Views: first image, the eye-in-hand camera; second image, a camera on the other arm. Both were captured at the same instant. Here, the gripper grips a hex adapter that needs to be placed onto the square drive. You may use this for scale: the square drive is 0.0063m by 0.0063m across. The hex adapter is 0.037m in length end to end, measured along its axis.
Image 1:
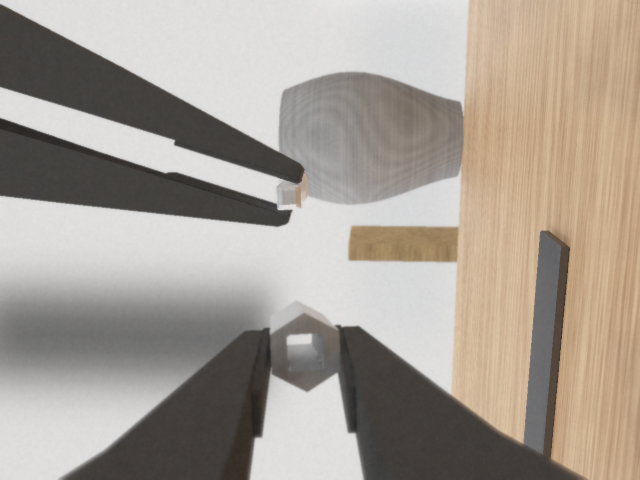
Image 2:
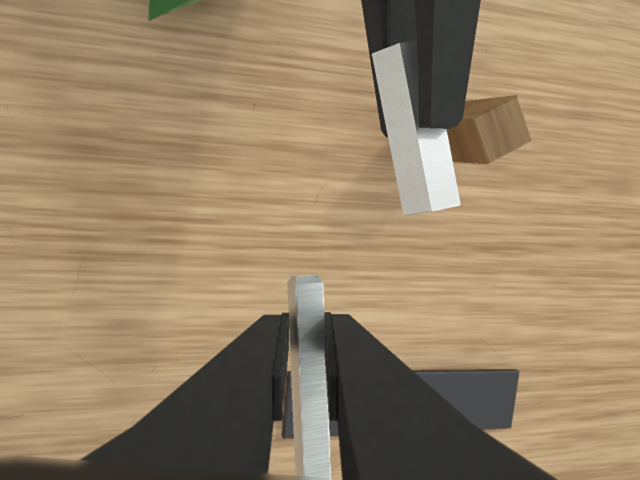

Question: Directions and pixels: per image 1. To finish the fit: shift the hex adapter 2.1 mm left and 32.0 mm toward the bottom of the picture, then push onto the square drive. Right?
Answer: Not yet. That move goes the wrong way. Tilt the hex adapter's back end 3° left and 9° toward the bottom of the picture, pivoting on its leading end. Move the hex adapter 2.1 mm left and 32.0 mm toward the top of the picture. Then push it straight on.
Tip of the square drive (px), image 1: [288, 197]
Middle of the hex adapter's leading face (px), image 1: [297, 330]
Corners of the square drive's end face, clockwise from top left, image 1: [278, 188], [298, 187], [299, 207], [279, 208]
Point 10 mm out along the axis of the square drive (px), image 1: [288, 199]
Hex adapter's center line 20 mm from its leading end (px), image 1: [301, 340]
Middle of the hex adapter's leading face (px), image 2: [431, 210]
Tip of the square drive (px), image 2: [304, 275]
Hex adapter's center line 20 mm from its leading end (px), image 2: [415, 124]
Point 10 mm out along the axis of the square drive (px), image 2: [302, 229]
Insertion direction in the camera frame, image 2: [0.04, 1.00, 0.06]
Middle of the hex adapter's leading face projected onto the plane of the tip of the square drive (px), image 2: [433, 264]
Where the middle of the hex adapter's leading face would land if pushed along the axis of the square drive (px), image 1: [297, 317]

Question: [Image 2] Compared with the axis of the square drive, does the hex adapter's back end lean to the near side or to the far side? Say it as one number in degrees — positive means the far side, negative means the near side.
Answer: -1
